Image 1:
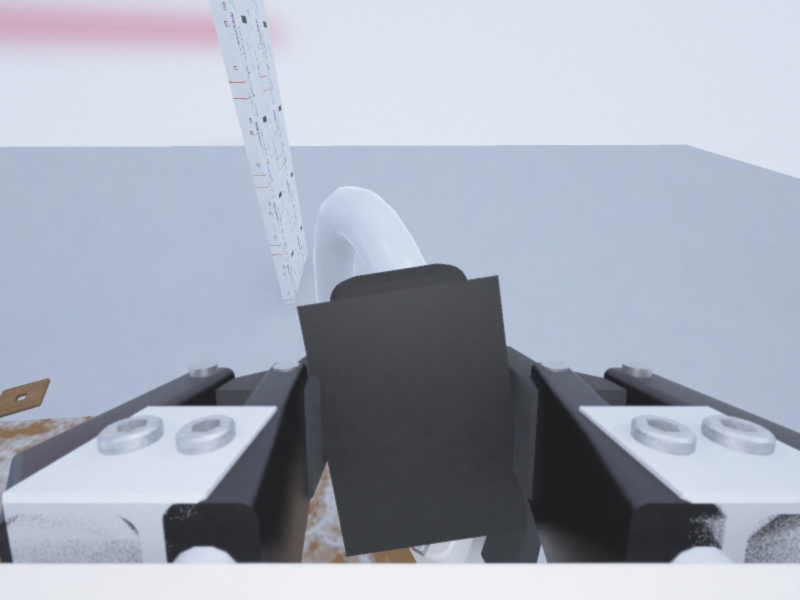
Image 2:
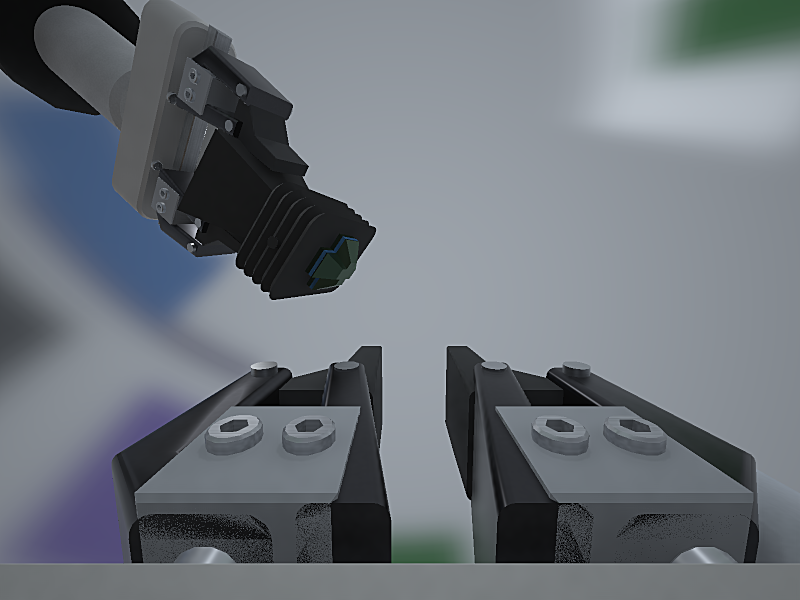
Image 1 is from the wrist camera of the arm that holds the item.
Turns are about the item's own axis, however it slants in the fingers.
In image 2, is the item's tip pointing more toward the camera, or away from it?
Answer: toward

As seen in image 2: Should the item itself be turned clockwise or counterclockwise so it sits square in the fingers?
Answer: counterclockwise
